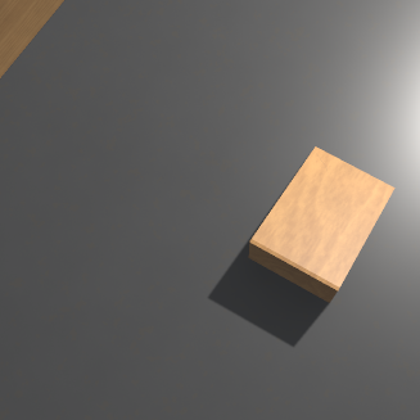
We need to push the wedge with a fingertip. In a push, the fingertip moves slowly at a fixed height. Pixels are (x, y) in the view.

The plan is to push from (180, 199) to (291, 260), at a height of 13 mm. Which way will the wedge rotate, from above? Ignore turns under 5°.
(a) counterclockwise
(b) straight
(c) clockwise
a
